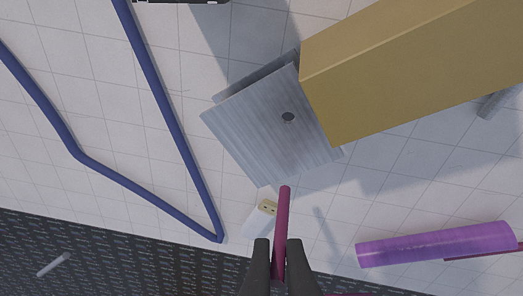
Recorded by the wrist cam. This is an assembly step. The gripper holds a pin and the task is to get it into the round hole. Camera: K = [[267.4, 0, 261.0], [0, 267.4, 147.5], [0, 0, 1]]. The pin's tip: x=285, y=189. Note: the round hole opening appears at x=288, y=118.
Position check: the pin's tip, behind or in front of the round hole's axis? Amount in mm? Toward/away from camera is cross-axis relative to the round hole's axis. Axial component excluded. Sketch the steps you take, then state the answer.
Tip at x=285, y=189, round hole at x=288, y=118
Gap along the axis ≈ 10.2 mm
Pushed straight in, it lands at x=286, y=176
Its miss has a component of 57.8 px away from the viewer
Scale that way ≈ 1.56 px/mm
Offset = 57.8 / 1.56 = 37.1 mm
So: 37.1 mm behind
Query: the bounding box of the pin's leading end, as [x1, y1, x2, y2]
[279, 185, 290, 193]
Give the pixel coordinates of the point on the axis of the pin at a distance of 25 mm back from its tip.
x=281, y=227
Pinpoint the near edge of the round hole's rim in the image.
x=288, y=112
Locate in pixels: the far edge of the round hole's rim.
x=287, y=124
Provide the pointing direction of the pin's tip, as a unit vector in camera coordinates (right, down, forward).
[0.14, -0.58, 0.81]
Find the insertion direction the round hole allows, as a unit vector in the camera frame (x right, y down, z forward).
[0.14, -0.58, 0.81]
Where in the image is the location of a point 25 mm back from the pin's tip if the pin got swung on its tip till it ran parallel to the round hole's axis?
x=281, y=227
